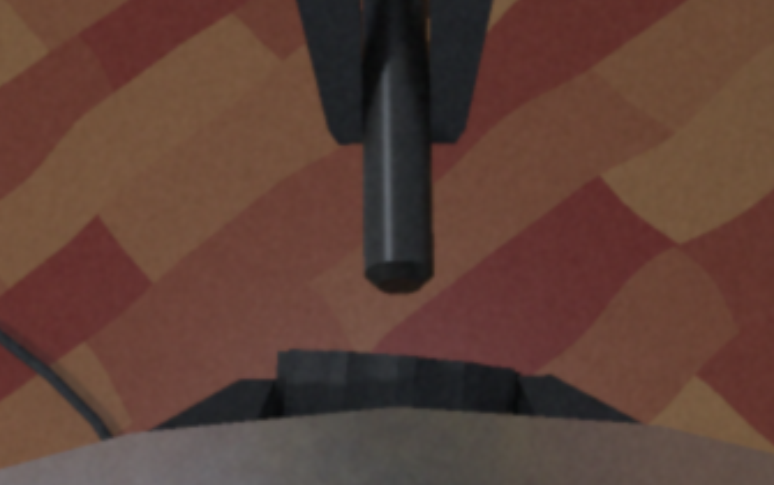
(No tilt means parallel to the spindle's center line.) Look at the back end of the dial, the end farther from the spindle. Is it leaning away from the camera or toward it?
Away
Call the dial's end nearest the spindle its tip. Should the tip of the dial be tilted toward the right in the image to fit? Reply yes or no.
no
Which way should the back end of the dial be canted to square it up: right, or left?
It should be canted right.
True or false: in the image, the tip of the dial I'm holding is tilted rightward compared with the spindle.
True
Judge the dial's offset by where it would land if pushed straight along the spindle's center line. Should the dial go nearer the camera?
No
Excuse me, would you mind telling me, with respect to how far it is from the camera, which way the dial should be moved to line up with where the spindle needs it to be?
Farther from the camera
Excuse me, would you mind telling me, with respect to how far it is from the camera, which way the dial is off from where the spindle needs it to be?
Too near the camera
